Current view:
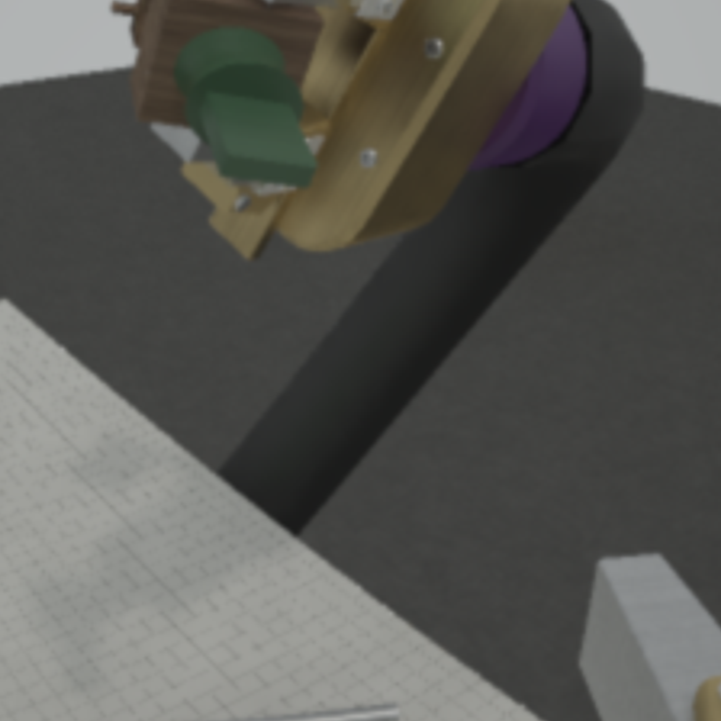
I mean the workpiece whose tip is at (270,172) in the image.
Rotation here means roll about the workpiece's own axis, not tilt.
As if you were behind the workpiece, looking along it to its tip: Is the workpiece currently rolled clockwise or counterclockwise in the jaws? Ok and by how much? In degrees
clockwise, 10 deg

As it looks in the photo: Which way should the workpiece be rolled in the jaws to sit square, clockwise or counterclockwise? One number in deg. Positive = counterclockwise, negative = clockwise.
-10

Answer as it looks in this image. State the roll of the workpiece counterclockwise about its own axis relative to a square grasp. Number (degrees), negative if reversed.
10

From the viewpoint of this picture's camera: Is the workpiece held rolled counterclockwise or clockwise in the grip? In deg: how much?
counterclockwise, 10 deg

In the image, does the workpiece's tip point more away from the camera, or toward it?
toward
